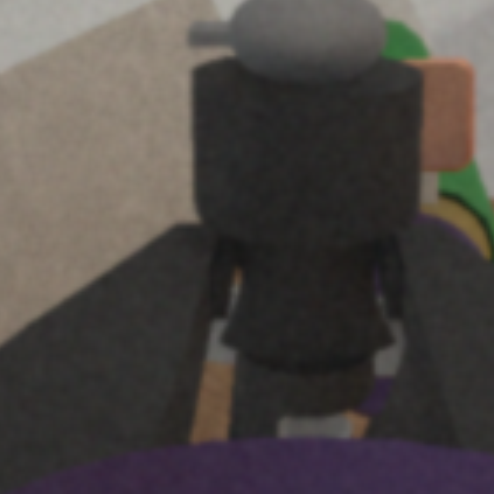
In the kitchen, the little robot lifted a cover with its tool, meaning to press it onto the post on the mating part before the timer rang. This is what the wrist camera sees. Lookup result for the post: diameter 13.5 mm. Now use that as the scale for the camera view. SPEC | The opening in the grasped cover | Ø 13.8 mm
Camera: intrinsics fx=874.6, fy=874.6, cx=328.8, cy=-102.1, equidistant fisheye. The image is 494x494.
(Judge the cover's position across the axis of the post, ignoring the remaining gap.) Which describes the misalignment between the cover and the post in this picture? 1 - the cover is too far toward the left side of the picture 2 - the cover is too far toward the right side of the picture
1
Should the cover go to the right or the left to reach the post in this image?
The right
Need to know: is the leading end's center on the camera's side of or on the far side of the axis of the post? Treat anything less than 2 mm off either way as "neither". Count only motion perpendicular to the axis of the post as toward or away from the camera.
neither
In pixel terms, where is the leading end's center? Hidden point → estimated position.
(307, 383)
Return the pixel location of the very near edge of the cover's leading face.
(306, 420)
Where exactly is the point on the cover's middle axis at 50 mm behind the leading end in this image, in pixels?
(307, 114)
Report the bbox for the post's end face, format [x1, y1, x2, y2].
[283, 407, 347, 441]
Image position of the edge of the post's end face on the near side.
(315, 442)
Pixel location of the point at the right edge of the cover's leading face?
(374, 382)
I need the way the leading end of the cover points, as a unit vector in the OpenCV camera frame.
[-0.01, 1.00, 0.01]
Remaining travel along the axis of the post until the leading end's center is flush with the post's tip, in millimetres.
9.7 mm
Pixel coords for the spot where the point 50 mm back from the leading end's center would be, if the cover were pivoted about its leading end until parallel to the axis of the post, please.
(307, 114)
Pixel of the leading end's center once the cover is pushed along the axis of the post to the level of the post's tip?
(307, 427)
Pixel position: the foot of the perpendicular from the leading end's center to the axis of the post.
(315, 380)
